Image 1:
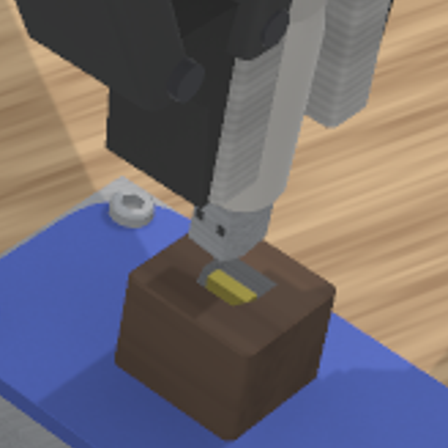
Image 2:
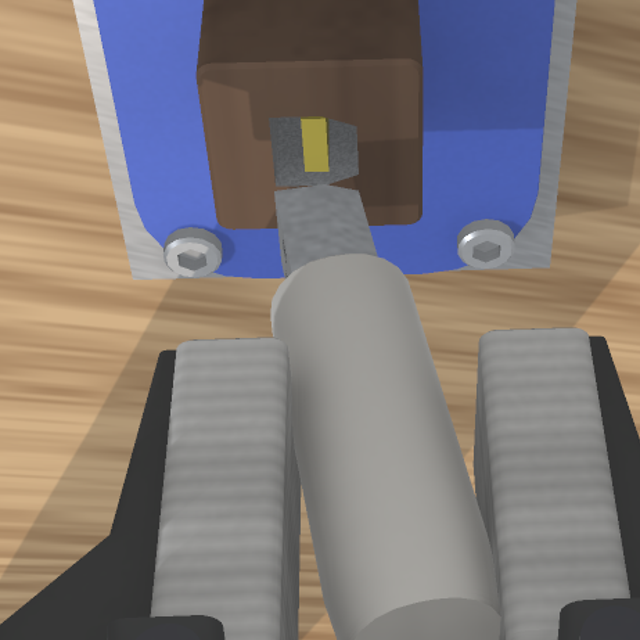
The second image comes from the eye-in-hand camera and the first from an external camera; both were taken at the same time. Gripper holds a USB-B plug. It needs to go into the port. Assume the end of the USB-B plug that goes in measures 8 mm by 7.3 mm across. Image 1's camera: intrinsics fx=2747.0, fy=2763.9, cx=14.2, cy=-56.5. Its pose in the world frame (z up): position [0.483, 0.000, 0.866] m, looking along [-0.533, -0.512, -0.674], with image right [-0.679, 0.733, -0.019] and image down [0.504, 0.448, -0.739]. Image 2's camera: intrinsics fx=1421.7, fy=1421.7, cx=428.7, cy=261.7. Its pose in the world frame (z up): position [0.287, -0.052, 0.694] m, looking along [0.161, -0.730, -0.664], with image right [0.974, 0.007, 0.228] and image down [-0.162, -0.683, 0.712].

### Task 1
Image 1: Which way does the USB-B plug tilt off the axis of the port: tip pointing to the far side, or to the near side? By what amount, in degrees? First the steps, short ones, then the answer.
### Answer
Tip at (223, 234)
10 mm back along its center line: (234, 184)
If it were straight, that would be at (235, 173)
The difference has a component of 10.3 px to the near side
At about 5.06 px/mm, that's 10.3 / 5.06 = 2.0 mm
Its back end leans asin(2.0 / 10) = 12° that way, so its tip points to the far side
Final answer: far side, 12 degrees

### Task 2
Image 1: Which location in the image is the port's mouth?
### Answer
(233, 280)

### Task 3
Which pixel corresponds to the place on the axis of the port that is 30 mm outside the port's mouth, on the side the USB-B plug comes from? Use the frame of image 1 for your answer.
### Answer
(270, 93)

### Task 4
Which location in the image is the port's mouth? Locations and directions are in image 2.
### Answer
(315, 151)

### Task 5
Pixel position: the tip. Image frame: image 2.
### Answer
(318, 220)

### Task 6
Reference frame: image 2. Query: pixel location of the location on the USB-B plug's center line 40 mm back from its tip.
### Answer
(408, 580)

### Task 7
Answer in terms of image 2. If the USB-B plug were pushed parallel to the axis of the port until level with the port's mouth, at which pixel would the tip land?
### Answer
(319, 173)

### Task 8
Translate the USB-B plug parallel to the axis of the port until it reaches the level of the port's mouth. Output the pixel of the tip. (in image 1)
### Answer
(216, 270)
